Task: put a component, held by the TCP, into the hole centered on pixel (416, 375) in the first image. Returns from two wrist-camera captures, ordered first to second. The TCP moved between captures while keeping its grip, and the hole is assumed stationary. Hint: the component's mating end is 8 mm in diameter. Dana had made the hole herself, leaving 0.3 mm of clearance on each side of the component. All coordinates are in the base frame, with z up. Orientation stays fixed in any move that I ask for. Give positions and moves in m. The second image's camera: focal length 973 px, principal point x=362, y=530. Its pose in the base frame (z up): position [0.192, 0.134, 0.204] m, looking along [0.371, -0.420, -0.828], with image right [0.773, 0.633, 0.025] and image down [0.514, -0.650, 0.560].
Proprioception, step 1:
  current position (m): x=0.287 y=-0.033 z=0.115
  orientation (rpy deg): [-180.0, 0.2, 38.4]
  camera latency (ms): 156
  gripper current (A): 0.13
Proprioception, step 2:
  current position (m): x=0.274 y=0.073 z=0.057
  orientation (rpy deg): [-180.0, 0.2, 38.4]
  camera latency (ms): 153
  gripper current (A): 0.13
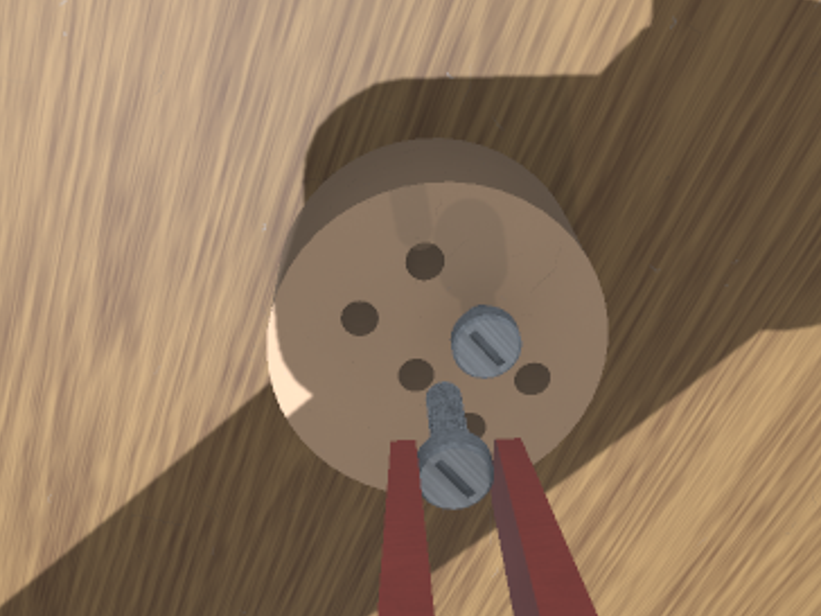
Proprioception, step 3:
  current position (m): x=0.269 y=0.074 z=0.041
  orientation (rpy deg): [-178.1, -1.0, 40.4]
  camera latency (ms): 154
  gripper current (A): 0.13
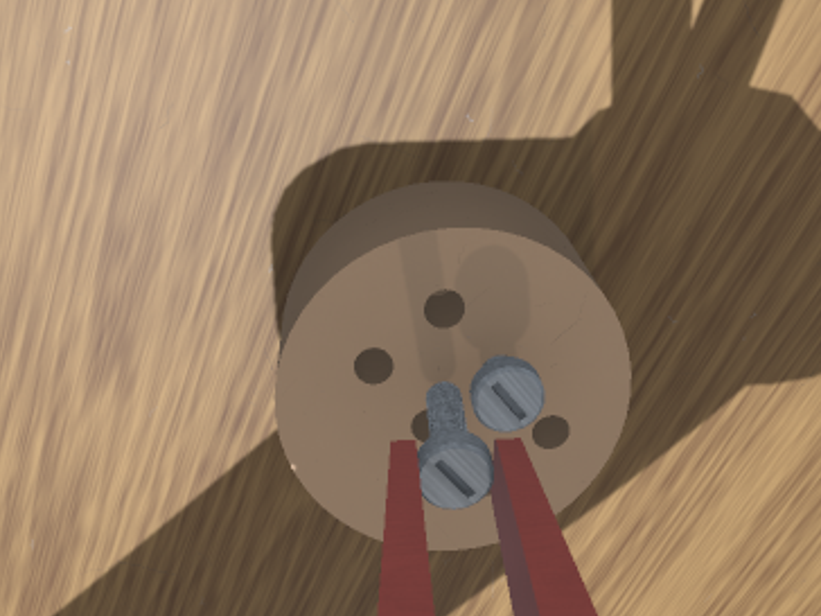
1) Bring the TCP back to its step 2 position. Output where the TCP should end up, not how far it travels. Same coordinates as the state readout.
x=0.274 y=0.073 z=0.057
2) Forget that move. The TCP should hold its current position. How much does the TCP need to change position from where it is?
x=0.000 y=0.000 z=0.000
